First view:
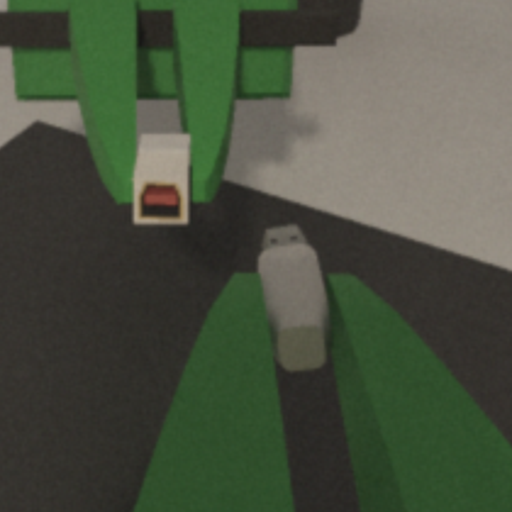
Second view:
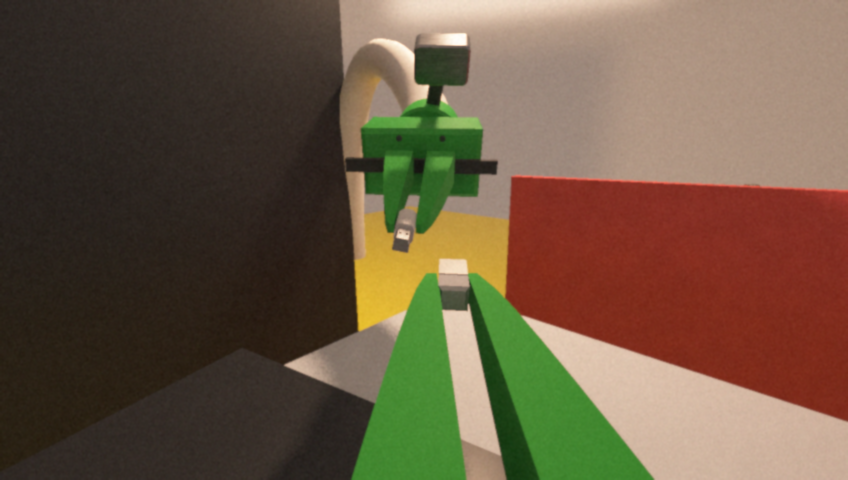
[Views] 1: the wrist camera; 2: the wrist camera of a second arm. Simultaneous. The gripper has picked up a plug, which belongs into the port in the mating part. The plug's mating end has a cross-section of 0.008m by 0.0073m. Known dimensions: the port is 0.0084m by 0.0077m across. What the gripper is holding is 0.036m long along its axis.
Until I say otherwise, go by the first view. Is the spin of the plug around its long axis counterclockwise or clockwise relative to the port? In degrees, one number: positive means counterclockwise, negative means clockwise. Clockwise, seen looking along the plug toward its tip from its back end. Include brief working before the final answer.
Across its tip, its midline runs from (262, 247) to (305, 241)
Matched to the port, that would run from (262, 243) to (305, 244)
So it's rolled about 11° counterclockwise
Answer: 11

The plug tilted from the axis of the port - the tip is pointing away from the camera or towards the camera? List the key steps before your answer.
If it were straight, the plug would be seen about 31° from end-on
It's seen about 26° from end-on
Its back end leans 31 - 26 = 5° towards the camera, so its tip points away from the camera
Answer: away

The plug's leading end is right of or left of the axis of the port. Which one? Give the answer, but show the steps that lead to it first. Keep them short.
Tip at (284, 244), port at (160, 201)
Gap along the axis ≈ 20.3 mm
Pushed straight in, it lands at (277, 194)
Its miss has a component of 116.4 px right
Scale that way ≈ 4.84 px/mm
Offset = 116.4 / 4.84 = 24.0 mm
Answer: right

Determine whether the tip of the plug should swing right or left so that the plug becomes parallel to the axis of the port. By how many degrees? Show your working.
Tip at (284, 244)
30 mm back along its center line: (298, 327)
If it were straight, that would be at (297, 342)
The difference has a component of 0.0 px left
At about 6.45 px/mm, that's 0.0 / 6.45 = 0.0 mm
Its back end leans asin(0.0 / 30) = 0° that way
Answer: 0°
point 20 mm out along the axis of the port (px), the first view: (155, 251)
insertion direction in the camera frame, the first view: [0.01, -0.47, 0.88]
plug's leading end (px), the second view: (401, 245)
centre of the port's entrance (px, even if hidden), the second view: (452, 270)
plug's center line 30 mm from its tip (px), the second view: (407, 219)
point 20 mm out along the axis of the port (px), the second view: (451, 251)
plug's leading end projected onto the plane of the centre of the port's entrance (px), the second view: (395, 263)
